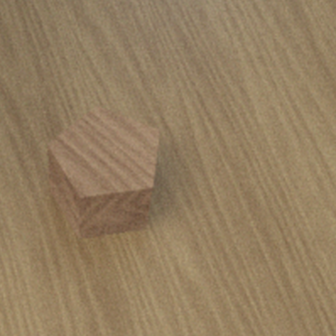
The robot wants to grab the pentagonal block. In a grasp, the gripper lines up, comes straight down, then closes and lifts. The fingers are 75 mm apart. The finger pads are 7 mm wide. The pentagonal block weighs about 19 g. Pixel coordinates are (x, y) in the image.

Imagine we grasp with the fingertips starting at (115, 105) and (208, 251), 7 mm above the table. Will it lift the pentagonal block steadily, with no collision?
No.
